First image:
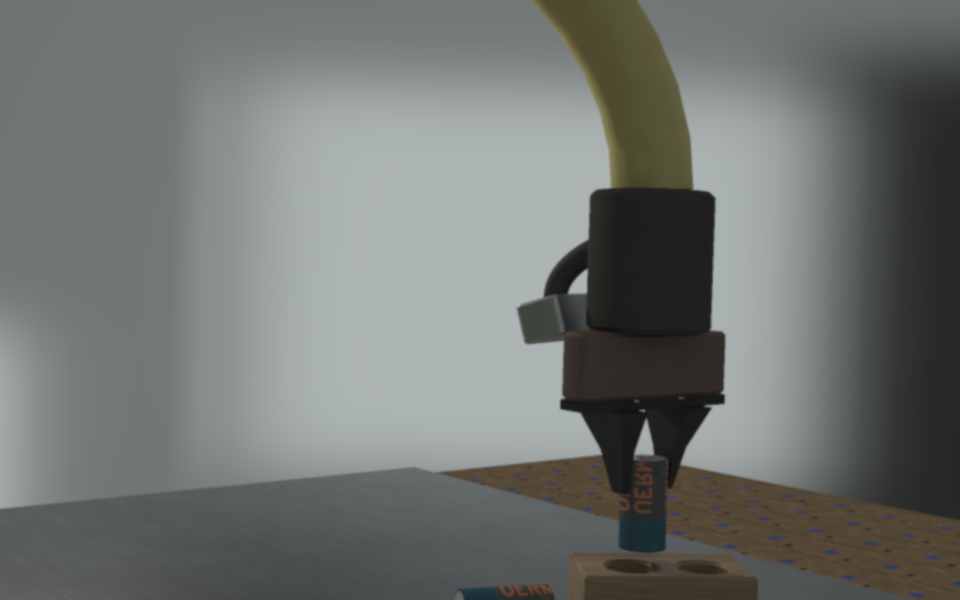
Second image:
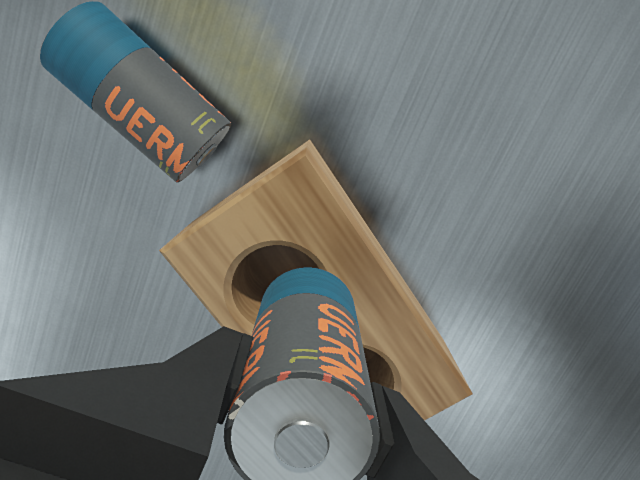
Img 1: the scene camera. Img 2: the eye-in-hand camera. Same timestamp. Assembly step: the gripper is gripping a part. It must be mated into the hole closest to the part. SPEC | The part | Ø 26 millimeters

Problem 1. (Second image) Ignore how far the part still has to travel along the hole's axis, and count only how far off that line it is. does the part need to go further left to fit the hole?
yes
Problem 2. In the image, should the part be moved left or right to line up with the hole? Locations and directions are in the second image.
Left
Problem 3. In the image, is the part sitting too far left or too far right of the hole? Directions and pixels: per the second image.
Right
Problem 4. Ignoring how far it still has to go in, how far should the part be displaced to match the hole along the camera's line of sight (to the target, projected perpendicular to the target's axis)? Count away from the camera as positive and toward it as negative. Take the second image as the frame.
-0.7 mm
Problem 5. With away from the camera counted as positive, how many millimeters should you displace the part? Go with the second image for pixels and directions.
-0.7 mm
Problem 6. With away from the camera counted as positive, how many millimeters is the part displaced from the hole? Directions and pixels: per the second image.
0.7 mm
